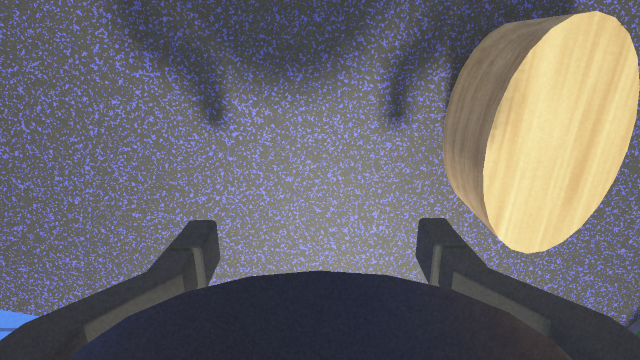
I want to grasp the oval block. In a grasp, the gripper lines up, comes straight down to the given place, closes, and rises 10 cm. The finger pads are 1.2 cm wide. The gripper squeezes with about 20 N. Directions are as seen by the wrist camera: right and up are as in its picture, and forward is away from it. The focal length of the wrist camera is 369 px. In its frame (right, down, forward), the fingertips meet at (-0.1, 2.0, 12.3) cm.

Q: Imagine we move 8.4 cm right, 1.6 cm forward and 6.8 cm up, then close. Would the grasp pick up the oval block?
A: Yes.
